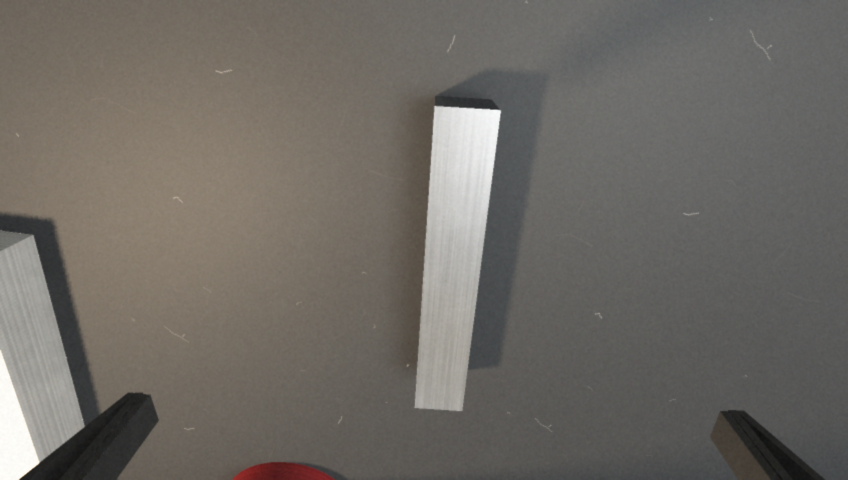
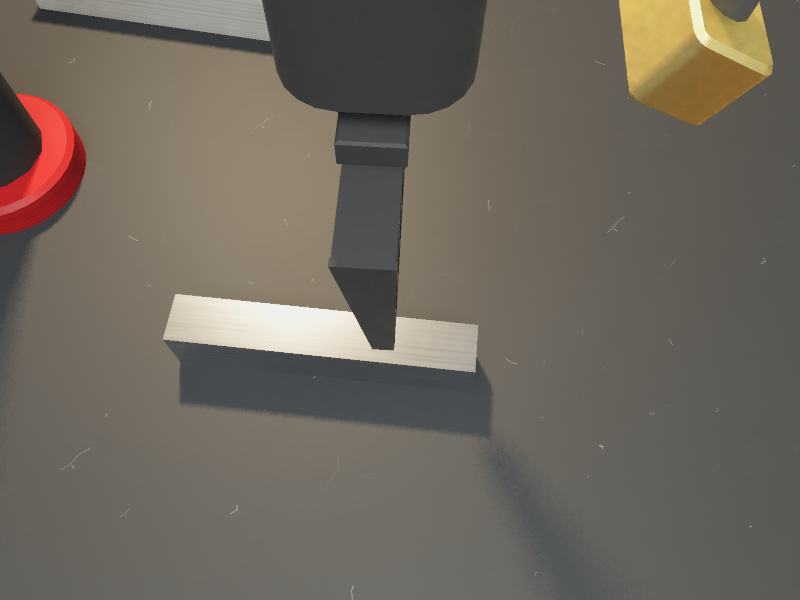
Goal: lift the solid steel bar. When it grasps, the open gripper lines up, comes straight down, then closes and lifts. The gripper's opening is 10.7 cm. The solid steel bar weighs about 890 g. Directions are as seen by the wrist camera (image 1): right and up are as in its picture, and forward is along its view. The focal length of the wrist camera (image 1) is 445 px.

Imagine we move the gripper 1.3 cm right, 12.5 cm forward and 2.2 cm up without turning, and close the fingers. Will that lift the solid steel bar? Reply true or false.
true

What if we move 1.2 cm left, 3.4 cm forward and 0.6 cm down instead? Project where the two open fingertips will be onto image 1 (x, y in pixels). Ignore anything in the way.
(186, 383) and (585, 394)

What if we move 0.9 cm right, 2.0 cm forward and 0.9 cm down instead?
(242, 411) and (694, 425)
